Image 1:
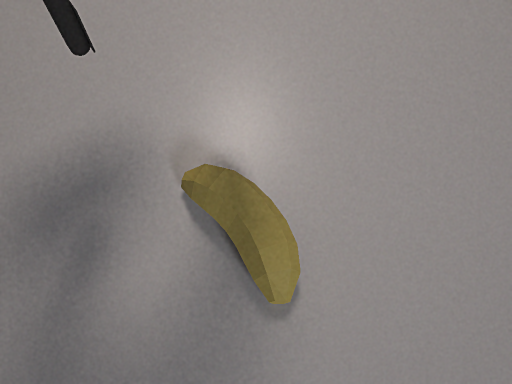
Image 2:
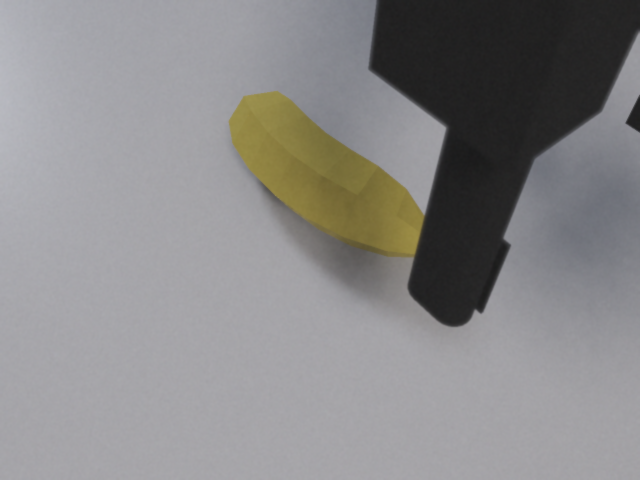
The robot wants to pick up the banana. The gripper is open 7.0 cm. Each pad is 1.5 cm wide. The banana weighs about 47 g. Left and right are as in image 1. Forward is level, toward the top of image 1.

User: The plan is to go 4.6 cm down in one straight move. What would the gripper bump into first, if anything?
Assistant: Nothing
